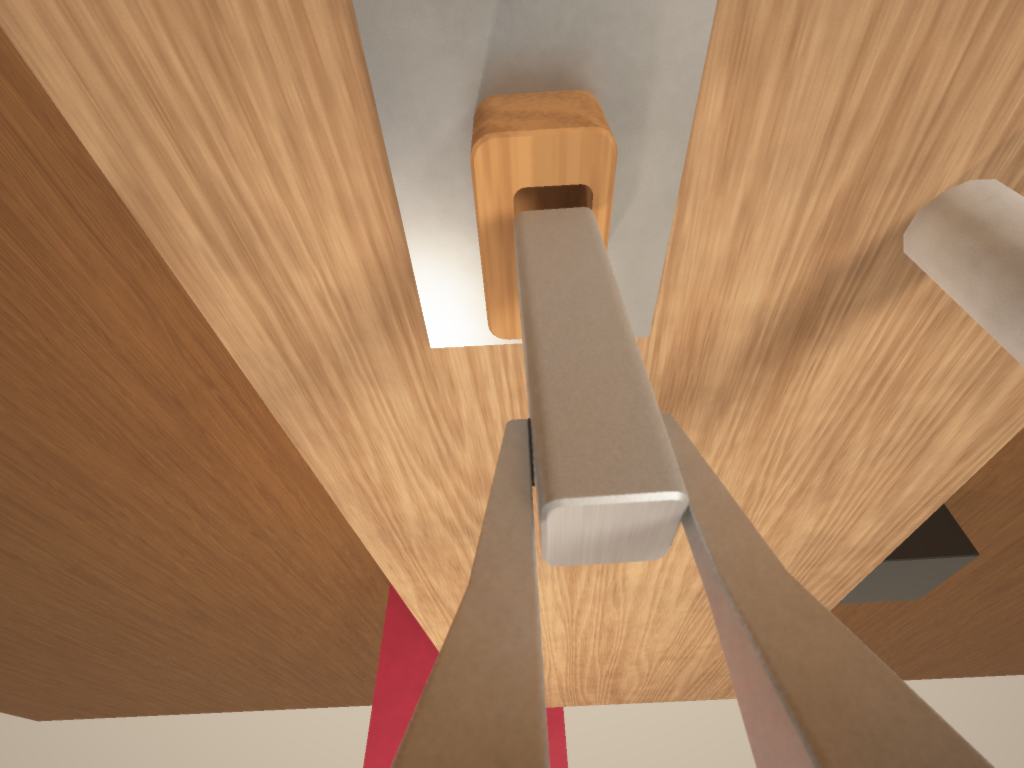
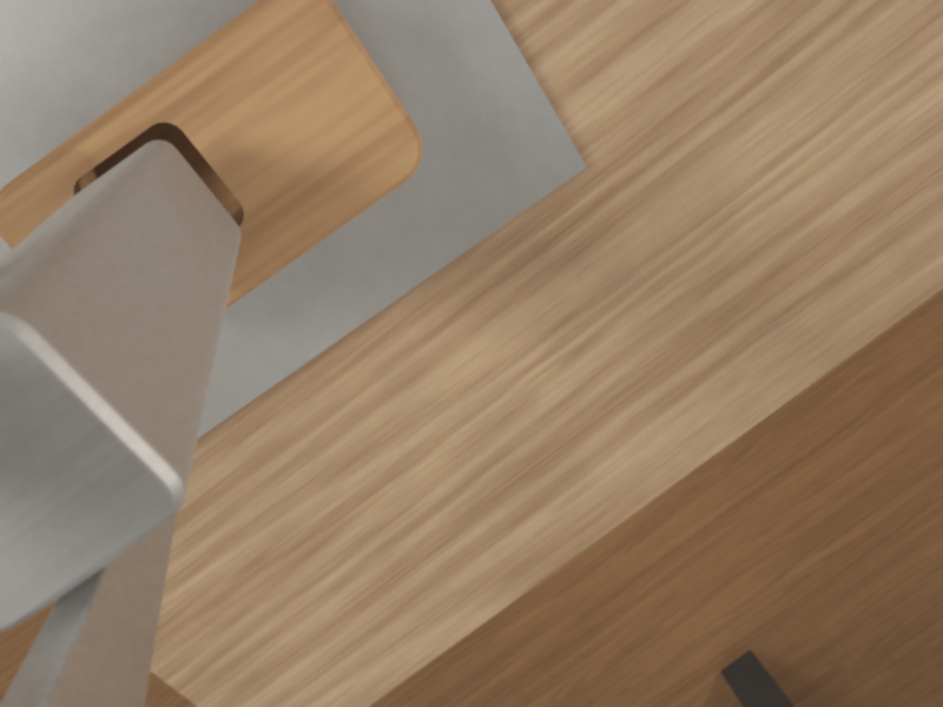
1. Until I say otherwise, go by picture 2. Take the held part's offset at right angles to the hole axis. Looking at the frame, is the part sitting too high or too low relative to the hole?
Too low
